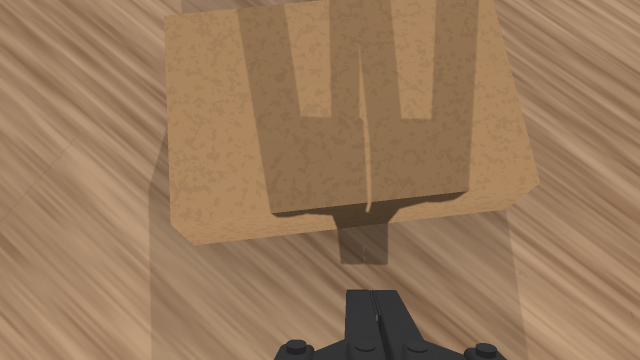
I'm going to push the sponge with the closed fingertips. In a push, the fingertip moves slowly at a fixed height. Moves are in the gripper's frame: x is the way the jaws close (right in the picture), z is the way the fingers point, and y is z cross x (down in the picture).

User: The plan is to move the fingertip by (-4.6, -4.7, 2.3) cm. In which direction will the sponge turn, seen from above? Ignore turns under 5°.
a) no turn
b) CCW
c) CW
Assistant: c

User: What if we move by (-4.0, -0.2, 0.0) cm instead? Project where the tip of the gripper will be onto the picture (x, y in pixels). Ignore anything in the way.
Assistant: (239, 302)
